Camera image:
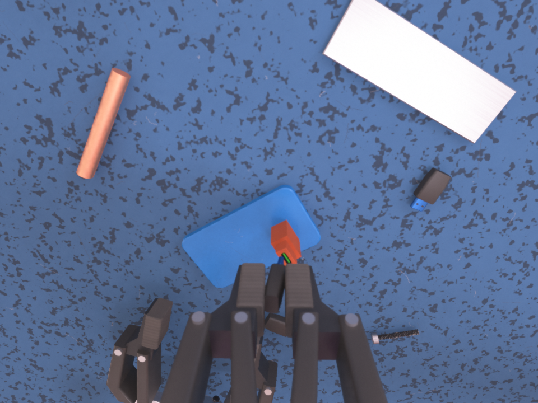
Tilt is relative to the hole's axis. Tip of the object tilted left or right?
Right

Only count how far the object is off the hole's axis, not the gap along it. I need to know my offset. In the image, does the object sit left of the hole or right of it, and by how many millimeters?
Left of it, 2.6 mm

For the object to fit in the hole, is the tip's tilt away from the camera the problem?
No

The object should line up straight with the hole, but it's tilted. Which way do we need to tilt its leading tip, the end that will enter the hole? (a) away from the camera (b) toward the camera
a

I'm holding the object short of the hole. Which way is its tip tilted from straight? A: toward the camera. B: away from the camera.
A

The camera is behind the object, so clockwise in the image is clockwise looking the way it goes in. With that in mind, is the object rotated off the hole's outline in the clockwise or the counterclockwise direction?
It's rotated off in the clockwise direction.

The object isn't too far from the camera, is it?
No, it isn't.

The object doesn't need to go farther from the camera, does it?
Yes, it does.
